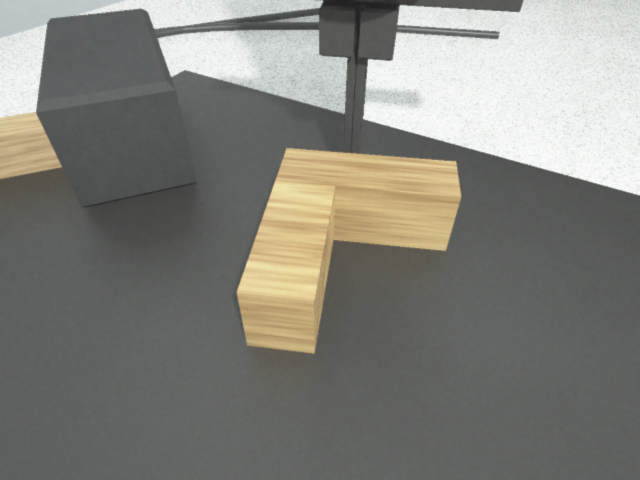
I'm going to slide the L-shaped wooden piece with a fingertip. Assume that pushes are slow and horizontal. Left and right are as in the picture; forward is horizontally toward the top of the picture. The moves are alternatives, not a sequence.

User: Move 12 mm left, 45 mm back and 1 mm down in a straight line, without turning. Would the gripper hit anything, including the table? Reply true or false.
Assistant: true

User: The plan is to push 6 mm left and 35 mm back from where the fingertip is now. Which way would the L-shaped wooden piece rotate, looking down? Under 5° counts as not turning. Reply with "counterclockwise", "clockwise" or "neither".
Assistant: neither

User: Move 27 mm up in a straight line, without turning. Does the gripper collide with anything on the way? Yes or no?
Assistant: No

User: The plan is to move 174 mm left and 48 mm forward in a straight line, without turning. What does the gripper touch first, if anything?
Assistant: The mallet

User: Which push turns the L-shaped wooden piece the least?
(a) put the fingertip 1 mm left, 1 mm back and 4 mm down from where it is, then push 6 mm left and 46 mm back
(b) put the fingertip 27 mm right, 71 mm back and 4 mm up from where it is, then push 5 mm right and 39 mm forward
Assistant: (a)

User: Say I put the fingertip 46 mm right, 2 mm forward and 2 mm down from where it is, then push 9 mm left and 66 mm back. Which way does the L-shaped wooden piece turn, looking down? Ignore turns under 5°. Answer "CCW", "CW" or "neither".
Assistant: CW

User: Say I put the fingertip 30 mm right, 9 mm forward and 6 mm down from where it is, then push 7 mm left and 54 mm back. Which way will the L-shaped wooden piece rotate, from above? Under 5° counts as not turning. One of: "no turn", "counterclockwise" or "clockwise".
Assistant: clockwise

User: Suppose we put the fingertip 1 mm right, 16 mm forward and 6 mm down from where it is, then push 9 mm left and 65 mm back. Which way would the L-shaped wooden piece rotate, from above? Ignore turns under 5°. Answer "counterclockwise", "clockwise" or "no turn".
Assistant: no turn

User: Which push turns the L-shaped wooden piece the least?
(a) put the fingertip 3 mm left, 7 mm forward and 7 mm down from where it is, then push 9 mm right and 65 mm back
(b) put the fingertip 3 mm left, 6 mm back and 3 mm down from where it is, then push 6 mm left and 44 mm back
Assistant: (b)

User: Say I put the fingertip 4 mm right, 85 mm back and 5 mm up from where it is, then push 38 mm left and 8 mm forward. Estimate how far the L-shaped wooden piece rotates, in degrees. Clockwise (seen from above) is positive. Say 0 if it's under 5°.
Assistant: 25

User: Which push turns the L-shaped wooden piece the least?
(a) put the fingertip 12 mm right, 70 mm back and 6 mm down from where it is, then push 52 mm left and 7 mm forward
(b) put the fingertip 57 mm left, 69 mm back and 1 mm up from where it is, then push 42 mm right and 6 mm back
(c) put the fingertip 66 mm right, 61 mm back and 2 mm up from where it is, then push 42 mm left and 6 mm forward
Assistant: (c)

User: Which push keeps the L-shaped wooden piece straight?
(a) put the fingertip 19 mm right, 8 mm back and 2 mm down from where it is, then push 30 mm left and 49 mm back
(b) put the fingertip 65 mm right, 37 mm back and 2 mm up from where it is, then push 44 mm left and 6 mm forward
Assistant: (a)

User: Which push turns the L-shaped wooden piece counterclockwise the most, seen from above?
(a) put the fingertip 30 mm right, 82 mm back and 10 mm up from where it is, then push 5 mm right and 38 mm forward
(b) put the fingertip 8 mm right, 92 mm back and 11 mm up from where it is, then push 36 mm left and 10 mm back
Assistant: (a)
